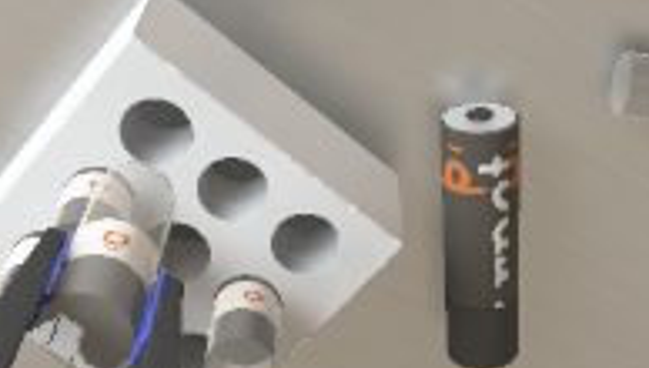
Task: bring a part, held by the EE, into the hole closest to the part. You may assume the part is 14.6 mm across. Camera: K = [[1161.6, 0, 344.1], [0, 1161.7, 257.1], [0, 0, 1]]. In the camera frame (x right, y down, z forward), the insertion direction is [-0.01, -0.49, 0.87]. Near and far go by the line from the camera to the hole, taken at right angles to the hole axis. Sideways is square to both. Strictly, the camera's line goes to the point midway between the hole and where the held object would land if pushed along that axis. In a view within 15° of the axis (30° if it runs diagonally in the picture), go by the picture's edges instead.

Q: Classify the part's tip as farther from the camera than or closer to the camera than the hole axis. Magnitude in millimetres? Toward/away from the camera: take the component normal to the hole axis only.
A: 0.9 mm closer
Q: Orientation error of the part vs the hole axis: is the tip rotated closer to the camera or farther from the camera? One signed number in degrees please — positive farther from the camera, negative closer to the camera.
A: -2
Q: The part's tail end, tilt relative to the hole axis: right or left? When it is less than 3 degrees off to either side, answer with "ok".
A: ok
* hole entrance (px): [156, 133]
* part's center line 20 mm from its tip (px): [116, 251]
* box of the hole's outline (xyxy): [119, 98, 193, 166]
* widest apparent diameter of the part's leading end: 73 px
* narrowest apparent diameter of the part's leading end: 62 px
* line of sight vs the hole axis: 25 degrees
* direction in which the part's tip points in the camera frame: [0.02, -0.51, 0.86]
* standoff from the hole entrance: 30.6 mm
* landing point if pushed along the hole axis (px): [159, 129]
